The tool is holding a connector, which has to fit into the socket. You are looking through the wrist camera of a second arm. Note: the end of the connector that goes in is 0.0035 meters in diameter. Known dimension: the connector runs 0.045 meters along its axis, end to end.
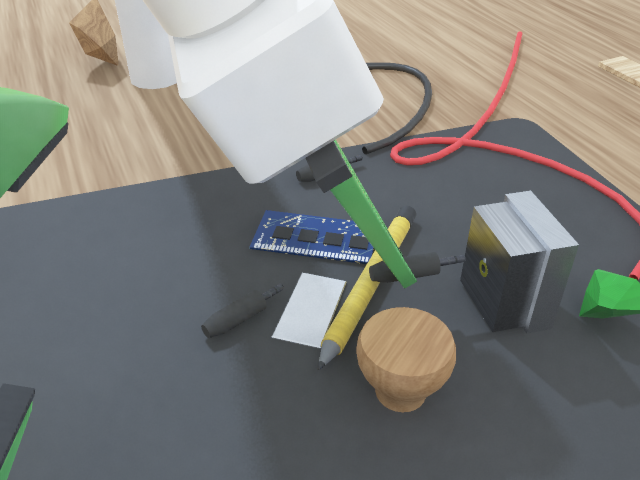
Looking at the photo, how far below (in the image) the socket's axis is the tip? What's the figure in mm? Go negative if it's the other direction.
-6
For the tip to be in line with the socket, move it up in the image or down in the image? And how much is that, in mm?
Down, 6 mm
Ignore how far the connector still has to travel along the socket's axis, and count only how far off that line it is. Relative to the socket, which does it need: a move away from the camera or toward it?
toward
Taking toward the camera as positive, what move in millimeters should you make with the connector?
4 mm
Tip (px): x=464, y=258
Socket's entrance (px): x=483, y=268
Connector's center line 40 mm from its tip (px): x=382, y=271
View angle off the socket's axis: 65 degrees
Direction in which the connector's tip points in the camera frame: [0.97, -0.15, 0.19]
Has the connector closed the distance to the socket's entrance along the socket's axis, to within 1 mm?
No
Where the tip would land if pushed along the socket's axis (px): x=477, y=256
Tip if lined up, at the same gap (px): x=469, y=270
